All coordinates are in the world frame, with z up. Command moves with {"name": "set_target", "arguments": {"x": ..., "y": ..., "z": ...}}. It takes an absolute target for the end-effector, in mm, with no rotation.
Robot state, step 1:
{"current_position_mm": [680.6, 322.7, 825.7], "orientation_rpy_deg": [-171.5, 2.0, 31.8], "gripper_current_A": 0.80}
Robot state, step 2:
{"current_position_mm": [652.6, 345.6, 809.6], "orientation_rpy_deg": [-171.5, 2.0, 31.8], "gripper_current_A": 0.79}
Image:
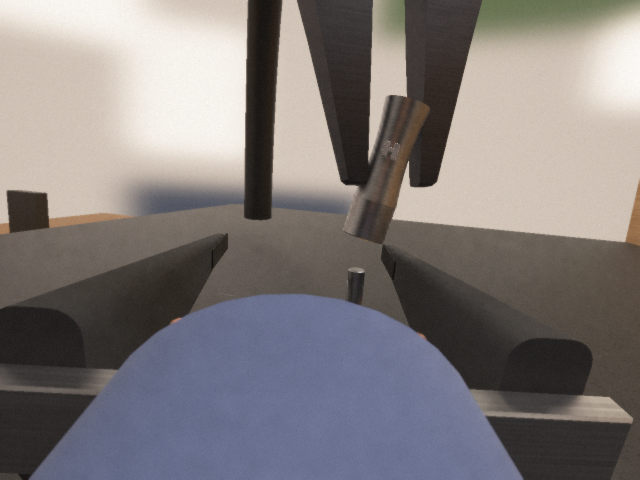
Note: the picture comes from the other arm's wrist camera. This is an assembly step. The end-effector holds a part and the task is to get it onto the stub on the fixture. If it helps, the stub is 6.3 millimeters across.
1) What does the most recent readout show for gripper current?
0.79 A
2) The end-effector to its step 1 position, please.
{"name": "set_target", "arguments": {"x": 680.6, "y": 322.7, "z": 825.7}}
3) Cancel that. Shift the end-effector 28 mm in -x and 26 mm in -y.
{"name": "set_target", "arguments": {"x": 624.6, "y": 319.6, "z": 809.6}}
